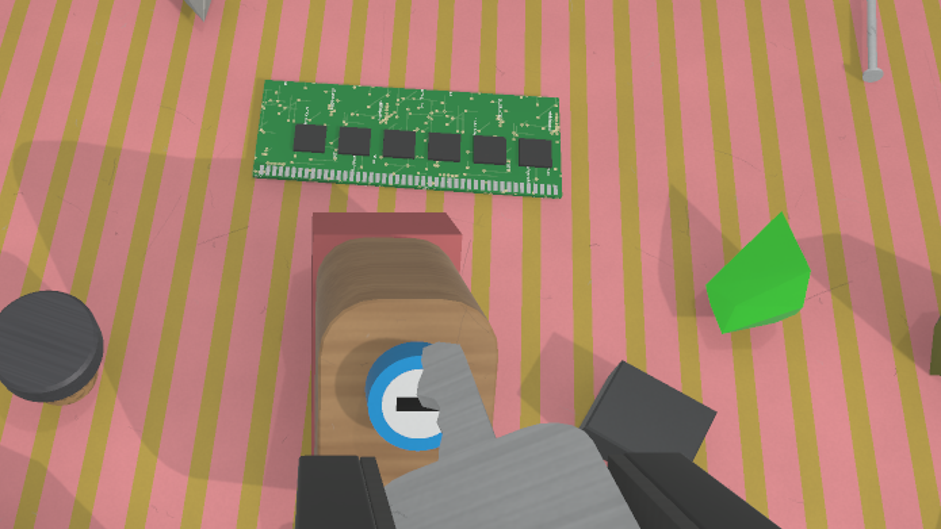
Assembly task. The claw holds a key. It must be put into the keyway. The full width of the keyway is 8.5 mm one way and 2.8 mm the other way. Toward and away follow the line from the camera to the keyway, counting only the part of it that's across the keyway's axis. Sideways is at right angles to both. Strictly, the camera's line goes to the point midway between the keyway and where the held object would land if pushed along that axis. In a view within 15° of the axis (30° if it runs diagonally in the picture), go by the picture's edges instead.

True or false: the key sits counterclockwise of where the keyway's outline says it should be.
True.
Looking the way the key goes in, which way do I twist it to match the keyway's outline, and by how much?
Clockwise, 26.0°
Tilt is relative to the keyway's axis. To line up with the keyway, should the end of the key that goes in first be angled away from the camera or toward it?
away
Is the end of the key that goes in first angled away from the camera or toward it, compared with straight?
toward
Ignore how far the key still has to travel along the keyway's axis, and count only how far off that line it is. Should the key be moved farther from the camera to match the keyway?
Yes
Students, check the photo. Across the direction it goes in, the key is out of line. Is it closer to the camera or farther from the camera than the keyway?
Closer
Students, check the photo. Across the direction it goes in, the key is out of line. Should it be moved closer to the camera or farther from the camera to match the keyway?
Farther
